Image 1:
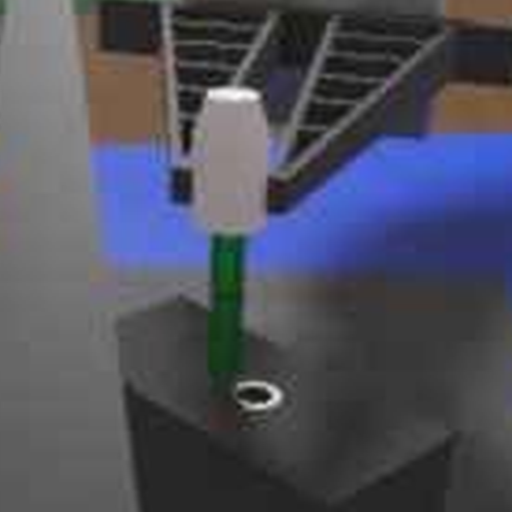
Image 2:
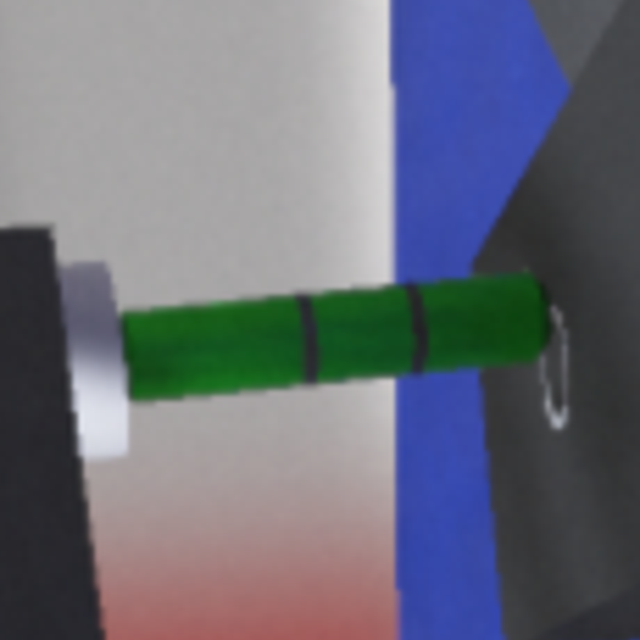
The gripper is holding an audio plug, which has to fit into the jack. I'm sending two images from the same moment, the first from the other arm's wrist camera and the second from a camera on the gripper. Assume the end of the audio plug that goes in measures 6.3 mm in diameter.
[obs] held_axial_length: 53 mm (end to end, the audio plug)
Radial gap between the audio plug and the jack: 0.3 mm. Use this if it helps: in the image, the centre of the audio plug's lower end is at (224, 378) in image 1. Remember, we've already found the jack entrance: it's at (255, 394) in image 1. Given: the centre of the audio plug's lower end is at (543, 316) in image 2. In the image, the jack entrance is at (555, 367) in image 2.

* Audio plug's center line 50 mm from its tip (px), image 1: (232, 112)
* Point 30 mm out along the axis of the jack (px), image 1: (266, 245)
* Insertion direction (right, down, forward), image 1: [-0.03, 0.92, 0.39]
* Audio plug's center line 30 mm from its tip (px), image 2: (113, 358)
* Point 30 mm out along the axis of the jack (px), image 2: (139, 398)
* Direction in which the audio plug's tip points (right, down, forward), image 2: [0.99, -0.12, 0.11]
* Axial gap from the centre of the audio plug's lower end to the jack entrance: 1.8 mm
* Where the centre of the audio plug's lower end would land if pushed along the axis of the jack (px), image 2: (569, 314)
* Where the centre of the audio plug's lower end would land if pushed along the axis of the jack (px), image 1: (223, 386)
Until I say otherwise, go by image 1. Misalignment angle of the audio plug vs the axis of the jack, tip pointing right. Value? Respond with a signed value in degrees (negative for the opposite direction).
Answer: 1.6
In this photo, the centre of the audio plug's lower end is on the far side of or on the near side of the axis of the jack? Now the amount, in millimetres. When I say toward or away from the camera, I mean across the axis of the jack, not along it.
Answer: Far side, 2.2 mm
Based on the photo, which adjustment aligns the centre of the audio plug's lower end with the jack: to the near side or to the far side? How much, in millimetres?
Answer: Near side, 2.2 mm
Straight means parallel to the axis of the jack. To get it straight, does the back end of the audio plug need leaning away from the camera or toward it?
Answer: Toward the camera
